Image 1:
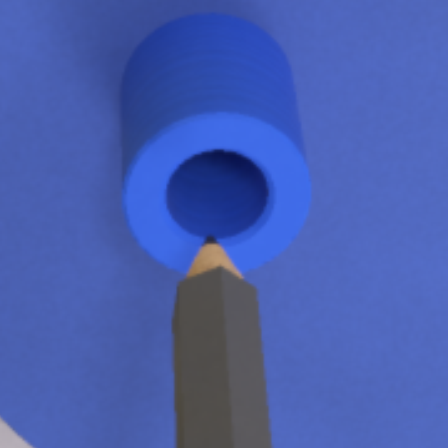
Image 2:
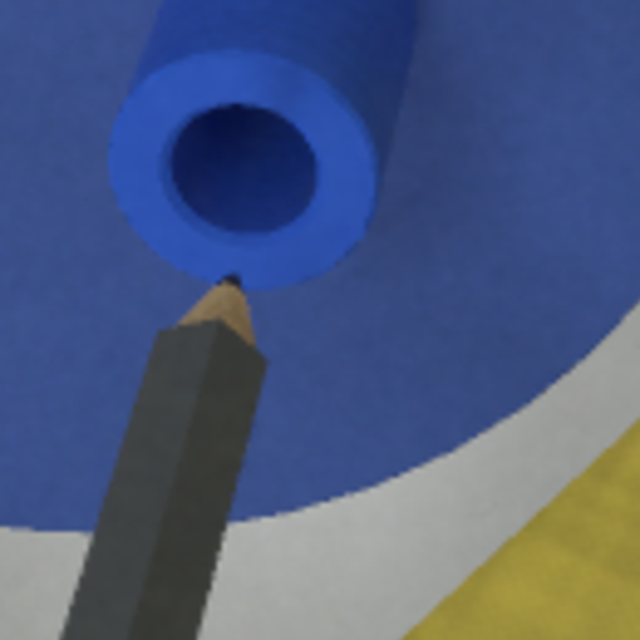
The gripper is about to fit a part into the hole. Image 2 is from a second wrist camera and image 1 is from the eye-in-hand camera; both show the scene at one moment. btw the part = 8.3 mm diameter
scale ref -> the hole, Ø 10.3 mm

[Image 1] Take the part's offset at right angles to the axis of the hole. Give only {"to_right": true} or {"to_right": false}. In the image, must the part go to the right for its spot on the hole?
{"to_right": true}

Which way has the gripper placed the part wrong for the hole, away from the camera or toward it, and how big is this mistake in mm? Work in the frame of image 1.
Toward the camera, 2 mm.

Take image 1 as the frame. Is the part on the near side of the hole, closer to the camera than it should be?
Yes
